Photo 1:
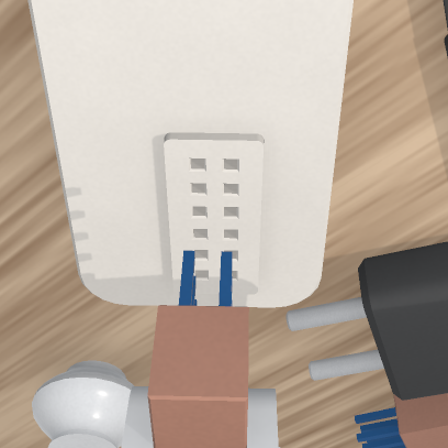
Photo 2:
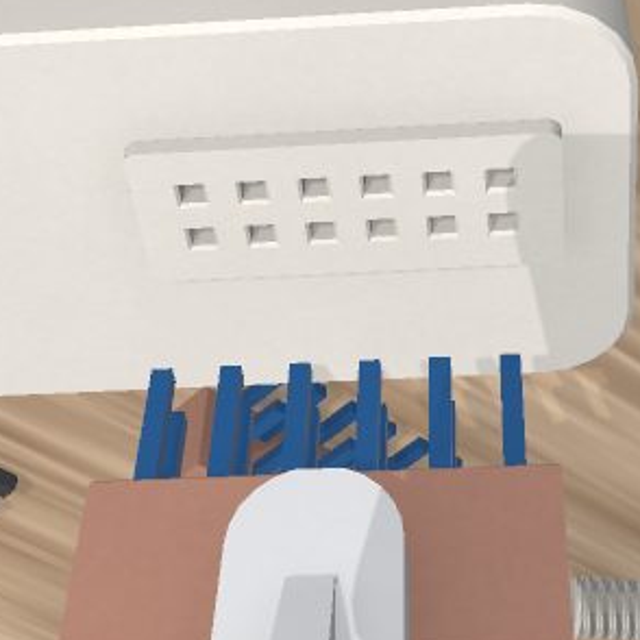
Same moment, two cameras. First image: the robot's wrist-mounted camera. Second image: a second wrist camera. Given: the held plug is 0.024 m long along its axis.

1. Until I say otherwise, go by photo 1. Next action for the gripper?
It's lined up and straight, so push it straight in.
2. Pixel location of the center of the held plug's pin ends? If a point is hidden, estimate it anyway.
(209, 314)
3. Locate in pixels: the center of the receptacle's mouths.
(214, 223)
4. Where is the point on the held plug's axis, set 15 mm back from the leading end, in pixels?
(204, 404)
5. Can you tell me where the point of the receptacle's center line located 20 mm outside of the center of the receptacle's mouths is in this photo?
(209, 322)
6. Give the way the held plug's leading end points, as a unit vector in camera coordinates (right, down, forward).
[0.02, -0.66, 0.75]
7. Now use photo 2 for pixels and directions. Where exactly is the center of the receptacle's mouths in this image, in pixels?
(349, 210)
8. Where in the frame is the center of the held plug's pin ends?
(339, 389)
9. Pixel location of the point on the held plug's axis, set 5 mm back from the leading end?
(336, 445)
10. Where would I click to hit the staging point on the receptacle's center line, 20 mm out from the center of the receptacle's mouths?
(338, 405)
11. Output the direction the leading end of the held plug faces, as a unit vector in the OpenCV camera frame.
[0.01, -0.66, 0.75]
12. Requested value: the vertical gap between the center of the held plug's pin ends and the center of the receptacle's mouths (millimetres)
19
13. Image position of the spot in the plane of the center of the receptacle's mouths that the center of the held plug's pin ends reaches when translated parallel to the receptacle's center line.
(349, 211)
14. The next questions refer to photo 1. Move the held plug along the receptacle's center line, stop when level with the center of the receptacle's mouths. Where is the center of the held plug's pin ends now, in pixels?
(214, 223)
